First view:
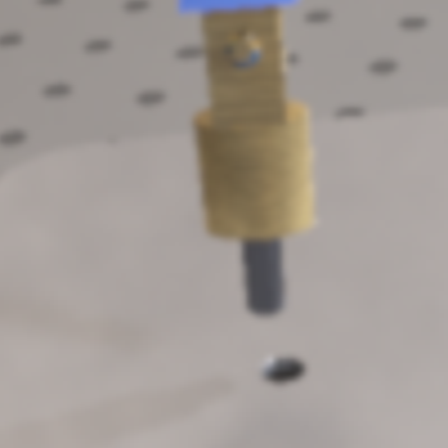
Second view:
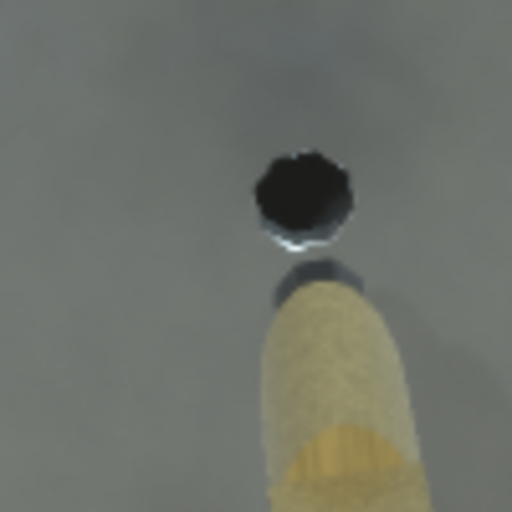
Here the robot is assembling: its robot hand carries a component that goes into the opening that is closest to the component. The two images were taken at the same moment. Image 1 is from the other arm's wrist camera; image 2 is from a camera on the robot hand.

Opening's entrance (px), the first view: (283, 369)
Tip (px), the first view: (266, 305)
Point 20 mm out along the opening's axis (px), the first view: (271, 224)
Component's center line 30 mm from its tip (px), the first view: (246, 66)
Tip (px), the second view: (319, 299)
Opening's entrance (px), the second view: (304, 200)
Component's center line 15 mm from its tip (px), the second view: (340, 445)
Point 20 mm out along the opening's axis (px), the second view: (327, 375)
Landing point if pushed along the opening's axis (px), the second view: (309, 222)
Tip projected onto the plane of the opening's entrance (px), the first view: (272, 370)
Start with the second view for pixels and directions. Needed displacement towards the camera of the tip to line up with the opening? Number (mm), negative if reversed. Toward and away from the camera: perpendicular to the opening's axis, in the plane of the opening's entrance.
1.4
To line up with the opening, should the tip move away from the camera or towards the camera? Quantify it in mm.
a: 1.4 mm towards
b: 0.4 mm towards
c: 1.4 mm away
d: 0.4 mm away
a
